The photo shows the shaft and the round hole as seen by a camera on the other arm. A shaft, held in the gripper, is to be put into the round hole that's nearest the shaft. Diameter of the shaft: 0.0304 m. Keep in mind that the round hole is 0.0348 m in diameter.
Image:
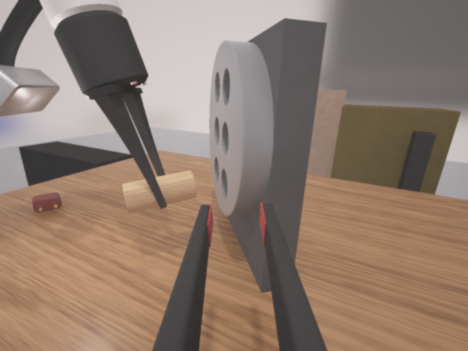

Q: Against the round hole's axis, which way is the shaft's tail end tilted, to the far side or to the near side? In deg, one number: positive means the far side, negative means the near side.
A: -8
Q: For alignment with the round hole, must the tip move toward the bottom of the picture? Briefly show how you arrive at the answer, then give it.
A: Tip at (192, 184), round hole at (224, 183)
Gap along the axis ≈ 34.6 mm
Pushed straight in, it lands at (223, 182)
Its miss has a component of 1.6 px toward the top of the picture
Scale that way ≈ 0.89 px/mm
Offset = 1.6 / 0.89 = 1.8 mm
Final answer: yes
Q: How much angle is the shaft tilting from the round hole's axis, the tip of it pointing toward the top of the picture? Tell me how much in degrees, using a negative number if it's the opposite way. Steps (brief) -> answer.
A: Tip at (192, 184)
50 mm back along its center line: (145, 194)
If it were straight, that would be at (144, 186)
The difference has a component of 7.9 px toward the bottom of the picture
At about 0.96 px/mm, that's 7.9 / 0.96 = 8.2 mm
Its tail end leans asin(8.2 / 50) = 9° that way, so its tip points toward the top of the picture
Final answer: 9
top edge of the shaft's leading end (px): (189, 170)
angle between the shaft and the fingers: 79°
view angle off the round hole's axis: 79°
